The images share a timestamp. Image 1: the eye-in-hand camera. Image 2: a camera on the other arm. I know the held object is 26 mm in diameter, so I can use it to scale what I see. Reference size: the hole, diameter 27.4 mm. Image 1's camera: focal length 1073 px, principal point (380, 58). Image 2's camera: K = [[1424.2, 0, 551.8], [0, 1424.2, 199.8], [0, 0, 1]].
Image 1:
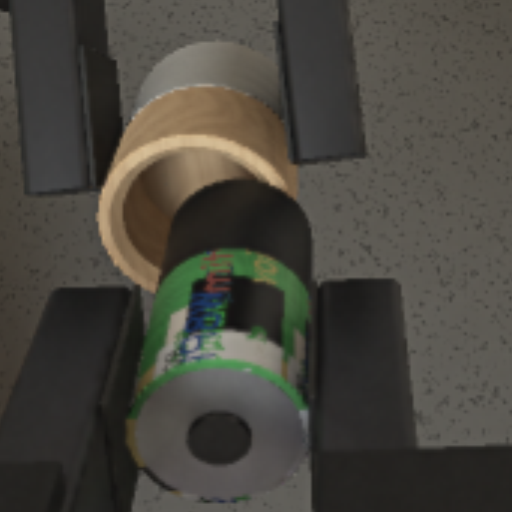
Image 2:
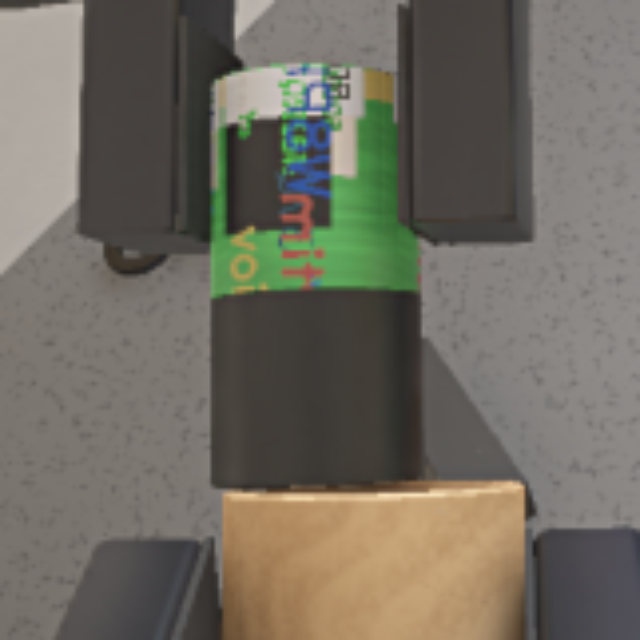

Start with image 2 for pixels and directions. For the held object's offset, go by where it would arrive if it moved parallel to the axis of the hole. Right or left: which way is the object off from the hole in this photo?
It's off to the left.
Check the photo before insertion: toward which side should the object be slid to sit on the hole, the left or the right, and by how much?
The right, 7 mm
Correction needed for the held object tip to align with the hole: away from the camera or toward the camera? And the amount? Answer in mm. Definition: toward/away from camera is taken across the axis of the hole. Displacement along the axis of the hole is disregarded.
toward, 5 mm
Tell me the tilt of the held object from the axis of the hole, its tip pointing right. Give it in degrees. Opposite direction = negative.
1
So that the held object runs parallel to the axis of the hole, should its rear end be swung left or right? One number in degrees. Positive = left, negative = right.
-1
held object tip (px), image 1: (241, 239)
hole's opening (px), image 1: (197, 222)
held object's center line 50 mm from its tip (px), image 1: (219, 435)
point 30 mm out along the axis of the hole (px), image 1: (175, 325)
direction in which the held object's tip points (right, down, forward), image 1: [-0.06, -0.39, 0.92]
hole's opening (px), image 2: (375, 487)
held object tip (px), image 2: (319, 484)
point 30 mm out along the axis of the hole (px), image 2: (375, 239)
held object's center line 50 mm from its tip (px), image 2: (315, 87)
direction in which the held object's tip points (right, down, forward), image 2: [0.04, 0.99, -0.15]
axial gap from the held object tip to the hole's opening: 0 mm
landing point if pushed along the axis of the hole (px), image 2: (319, 486)
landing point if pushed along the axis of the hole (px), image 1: (241, 238)
